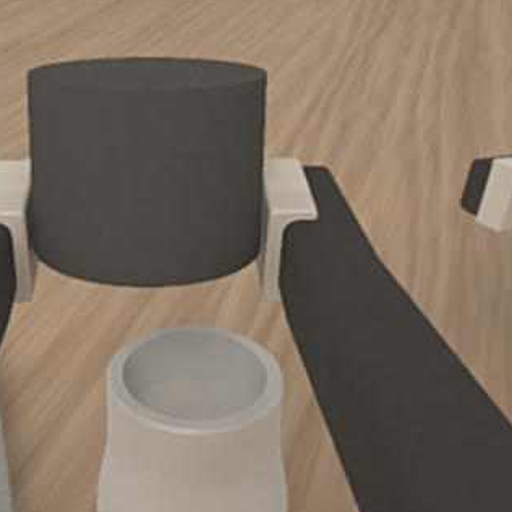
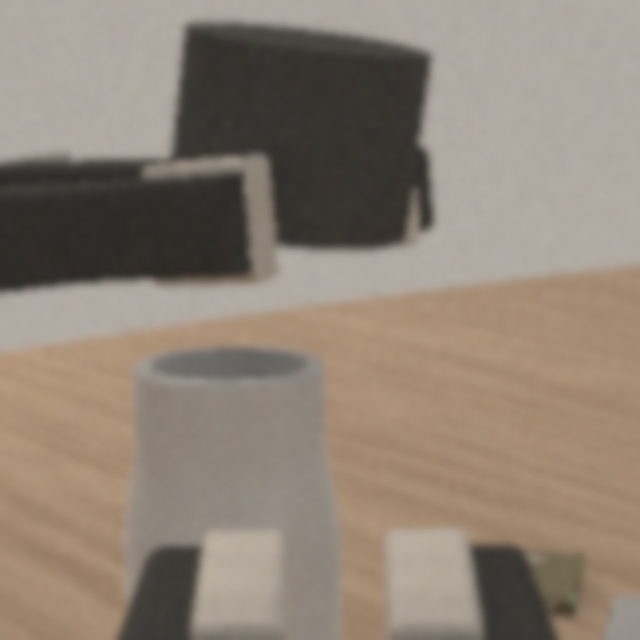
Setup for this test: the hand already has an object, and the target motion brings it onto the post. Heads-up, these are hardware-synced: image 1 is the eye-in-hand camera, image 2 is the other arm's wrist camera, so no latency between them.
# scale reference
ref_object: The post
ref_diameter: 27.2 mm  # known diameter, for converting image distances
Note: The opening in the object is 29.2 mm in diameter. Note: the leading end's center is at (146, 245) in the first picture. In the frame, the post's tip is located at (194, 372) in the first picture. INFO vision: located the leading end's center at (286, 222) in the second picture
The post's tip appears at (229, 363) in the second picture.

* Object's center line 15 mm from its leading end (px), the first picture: (146, 147)
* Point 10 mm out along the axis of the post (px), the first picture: (195, 317)
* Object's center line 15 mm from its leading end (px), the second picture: (299, 117)
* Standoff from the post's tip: 20 mm
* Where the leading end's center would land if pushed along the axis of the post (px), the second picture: (286, 357)
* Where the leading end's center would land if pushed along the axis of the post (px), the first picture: (147, 353)
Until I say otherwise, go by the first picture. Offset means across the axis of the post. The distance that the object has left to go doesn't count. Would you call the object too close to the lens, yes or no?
No
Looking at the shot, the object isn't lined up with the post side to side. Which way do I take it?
Right
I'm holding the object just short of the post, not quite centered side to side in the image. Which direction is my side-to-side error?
Leftward.
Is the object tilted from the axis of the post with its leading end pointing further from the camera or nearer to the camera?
Nearer
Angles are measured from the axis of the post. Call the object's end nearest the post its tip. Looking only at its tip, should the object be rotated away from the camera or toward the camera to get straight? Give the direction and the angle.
Away from the camera, 9°
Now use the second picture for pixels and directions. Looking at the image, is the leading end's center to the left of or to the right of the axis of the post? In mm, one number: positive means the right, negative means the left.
8
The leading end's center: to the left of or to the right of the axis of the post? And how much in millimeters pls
8 mm right
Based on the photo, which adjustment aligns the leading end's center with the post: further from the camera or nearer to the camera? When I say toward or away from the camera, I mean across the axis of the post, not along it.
Nearer
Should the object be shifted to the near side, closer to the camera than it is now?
Yes
